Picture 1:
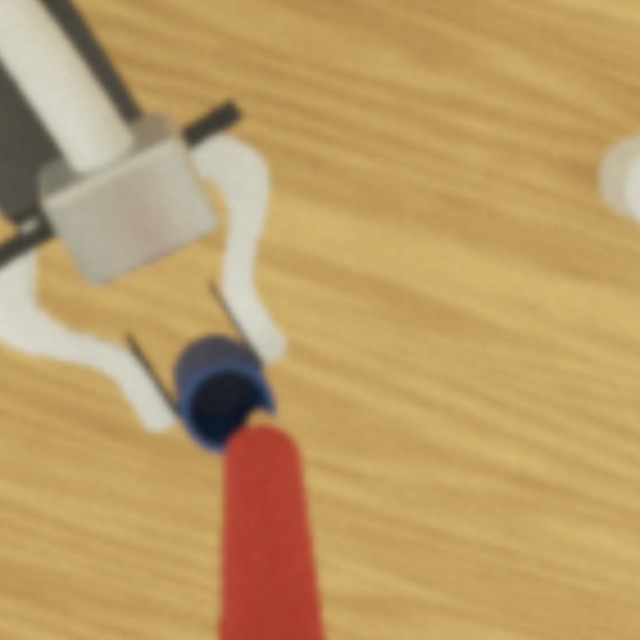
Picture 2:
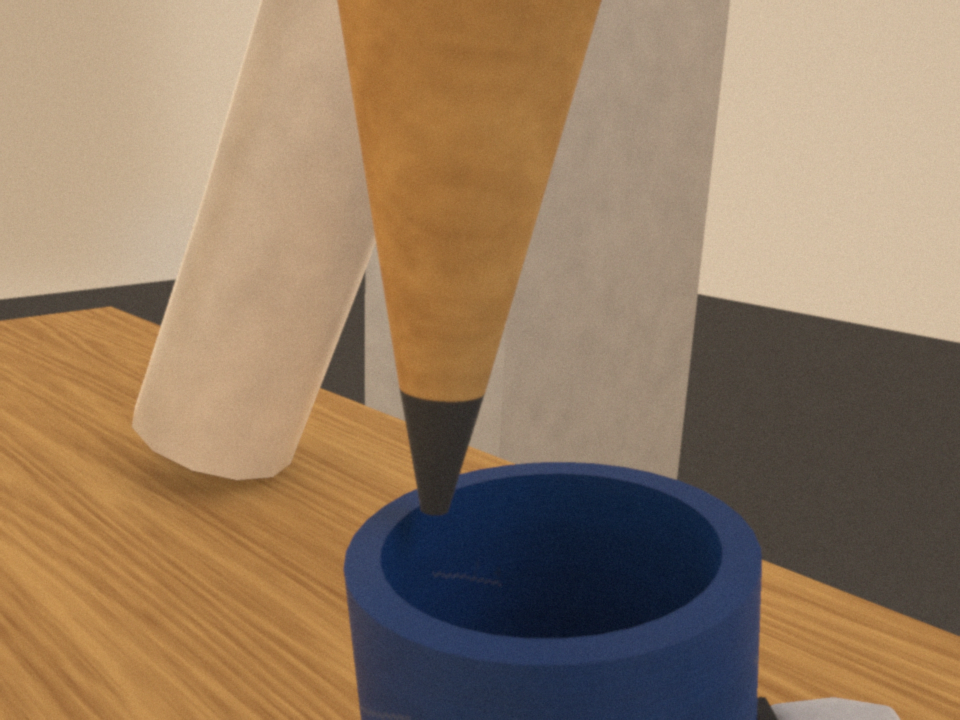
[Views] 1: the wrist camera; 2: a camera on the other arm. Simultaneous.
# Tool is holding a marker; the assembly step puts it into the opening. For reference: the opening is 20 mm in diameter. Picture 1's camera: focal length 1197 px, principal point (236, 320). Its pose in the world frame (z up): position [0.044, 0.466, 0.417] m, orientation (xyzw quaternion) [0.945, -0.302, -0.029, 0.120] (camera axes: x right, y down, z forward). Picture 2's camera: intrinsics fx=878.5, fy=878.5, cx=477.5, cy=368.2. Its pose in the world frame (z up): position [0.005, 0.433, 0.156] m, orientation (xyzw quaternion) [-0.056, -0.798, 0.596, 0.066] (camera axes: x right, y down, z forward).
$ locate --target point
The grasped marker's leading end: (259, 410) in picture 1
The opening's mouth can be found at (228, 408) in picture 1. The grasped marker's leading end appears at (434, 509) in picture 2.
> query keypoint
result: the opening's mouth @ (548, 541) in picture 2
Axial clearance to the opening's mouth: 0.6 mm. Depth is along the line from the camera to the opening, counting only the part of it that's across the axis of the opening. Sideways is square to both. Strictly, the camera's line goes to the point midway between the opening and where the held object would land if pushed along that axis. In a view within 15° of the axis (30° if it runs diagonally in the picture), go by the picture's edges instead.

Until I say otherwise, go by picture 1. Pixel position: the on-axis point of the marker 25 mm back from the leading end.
(261, 448)
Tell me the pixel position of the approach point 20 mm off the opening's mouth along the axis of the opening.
(236, 431)
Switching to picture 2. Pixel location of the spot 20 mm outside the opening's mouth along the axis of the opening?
(534, 202)
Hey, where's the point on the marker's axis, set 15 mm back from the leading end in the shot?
(449, 276)
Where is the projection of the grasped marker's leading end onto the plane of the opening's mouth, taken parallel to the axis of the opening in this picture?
(435, 518)
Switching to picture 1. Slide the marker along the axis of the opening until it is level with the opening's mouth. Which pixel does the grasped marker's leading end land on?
(259, 409)
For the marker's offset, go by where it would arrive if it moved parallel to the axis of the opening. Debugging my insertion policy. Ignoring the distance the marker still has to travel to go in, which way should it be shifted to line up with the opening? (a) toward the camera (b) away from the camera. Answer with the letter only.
a
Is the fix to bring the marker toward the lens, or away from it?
Toward the lens, 3.3 mm.
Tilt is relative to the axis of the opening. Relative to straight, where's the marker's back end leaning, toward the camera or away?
It's leaning away from the camera.
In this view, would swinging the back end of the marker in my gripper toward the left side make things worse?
Yes
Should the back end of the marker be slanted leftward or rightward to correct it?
It should be slanted rightward.
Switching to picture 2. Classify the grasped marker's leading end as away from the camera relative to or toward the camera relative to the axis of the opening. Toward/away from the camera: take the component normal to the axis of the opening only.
Away
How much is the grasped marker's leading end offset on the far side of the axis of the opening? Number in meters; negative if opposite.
0.0039
